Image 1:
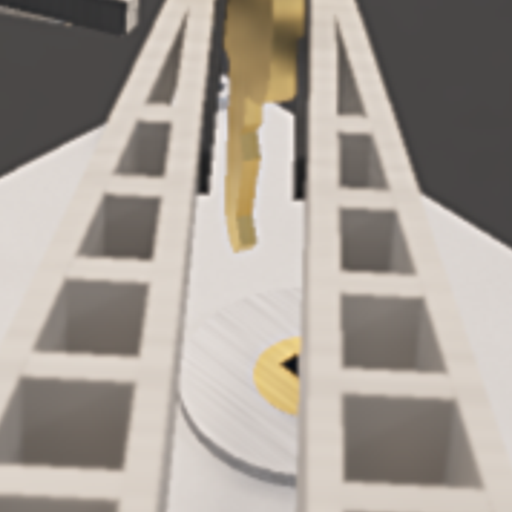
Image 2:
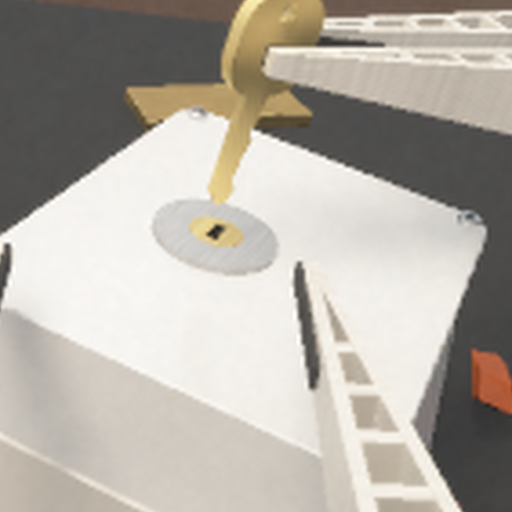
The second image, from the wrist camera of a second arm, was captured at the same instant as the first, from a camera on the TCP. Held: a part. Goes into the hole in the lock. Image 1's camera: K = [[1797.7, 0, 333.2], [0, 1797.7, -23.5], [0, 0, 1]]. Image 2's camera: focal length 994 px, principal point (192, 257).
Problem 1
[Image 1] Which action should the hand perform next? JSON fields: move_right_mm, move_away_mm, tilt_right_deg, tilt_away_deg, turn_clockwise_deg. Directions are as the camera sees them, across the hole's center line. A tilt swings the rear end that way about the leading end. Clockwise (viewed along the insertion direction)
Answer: {"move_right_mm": 8.4, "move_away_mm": -6.0, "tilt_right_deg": 0, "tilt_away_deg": 5, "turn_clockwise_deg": -27}

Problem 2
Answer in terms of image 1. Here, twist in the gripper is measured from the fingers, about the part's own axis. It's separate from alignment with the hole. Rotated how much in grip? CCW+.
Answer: +19°

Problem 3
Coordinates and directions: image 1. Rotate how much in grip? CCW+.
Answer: -19°
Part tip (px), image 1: (239, 245)
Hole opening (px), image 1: (310, 375)
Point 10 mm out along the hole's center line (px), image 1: (315, 305)
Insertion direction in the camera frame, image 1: [-0.06, 0.85, 0.52]
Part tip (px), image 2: (217, 201)
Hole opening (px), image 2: (216, 231)
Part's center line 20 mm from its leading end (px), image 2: (247, 114)
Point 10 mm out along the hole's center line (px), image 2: (227, 192)
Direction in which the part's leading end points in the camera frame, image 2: [-0.29, 0.83, 0.48]
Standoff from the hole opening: 12.6 mm
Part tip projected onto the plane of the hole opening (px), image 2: (203, 252)
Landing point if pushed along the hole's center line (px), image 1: (235, 333)

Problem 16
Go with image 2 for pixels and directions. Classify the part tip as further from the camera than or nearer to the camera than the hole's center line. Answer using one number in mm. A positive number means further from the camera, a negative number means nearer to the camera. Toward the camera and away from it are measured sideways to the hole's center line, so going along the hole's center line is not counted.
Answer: -10.2

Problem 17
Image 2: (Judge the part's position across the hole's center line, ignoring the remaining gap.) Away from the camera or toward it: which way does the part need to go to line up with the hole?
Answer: away
